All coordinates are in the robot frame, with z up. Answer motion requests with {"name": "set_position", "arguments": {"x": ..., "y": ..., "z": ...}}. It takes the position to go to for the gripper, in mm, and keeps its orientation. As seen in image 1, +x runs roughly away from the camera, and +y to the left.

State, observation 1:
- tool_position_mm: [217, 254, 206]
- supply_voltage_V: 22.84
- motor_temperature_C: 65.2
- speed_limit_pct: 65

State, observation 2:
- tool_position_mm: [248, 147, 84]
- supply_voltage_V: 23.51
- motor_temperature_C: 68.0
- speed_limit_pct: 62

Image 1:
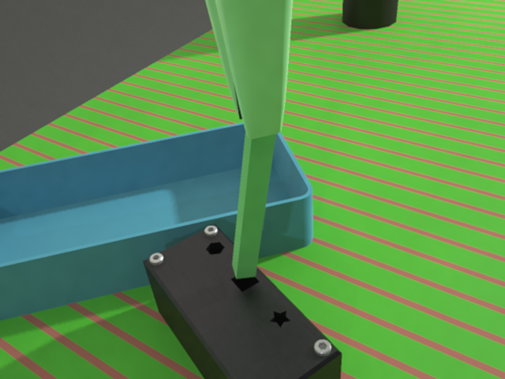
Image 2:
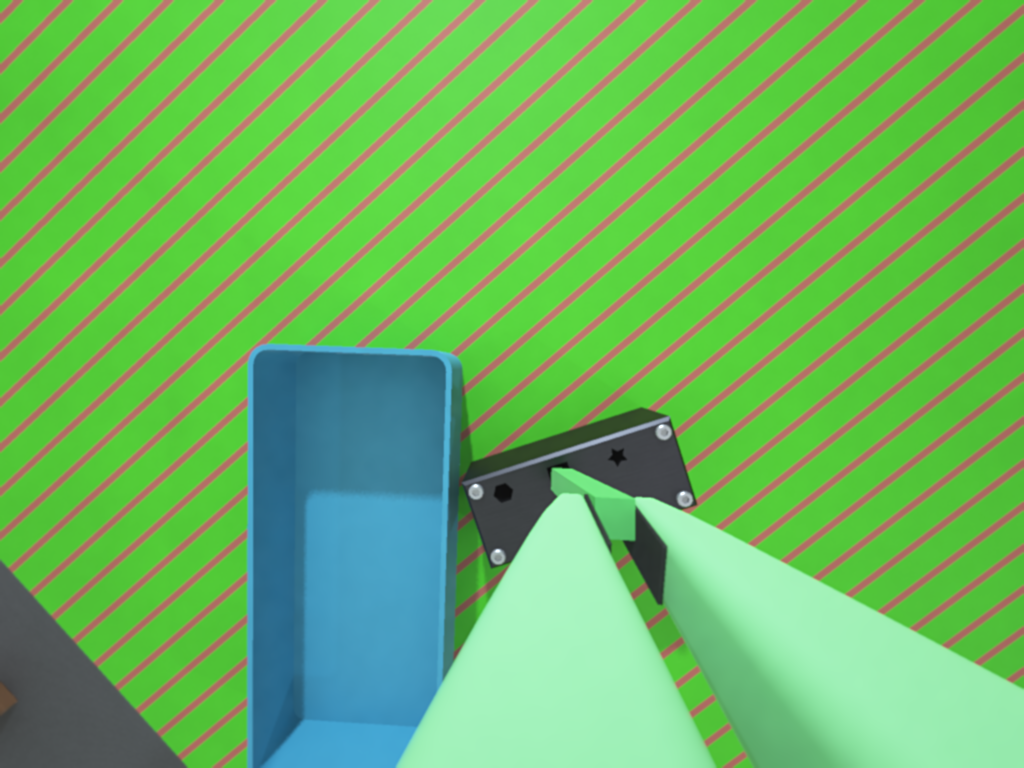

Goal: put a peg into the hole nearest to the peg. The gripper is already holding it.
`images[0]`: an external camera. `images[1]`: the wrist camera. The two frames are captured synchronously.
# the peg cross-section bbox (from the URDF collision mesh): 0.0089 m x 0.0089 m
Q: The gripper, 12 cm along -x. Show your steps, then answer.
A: Now at [248, 147, 84]
Move by [-120, 0, 0]
x: 248 - 120 = 128
y: 147 + 0 = 147
z: 84 + 0 = 84
Final answer: {"name": "set_position", "arguments": {"x": 128, "y": 147, "z": 84}}
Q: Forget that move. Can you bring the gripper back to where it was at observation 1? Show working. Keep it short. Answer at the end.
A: Now at [248, 147, 84]
Move by [-31, 107, 122]
x: 248 - 31 = 217
y: 147 + 107 = 254
z: 84 + 122 = 206
Final answer: {"name": "set_position", "arguments": {"x": 217, "y": 254, "z": 206}}
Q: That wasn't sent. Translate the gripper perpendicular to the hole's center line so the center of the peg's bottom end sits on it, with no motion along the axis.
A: {"name": "set_position", "arguments": {"x": 248, "y": 147, "z": 84}}
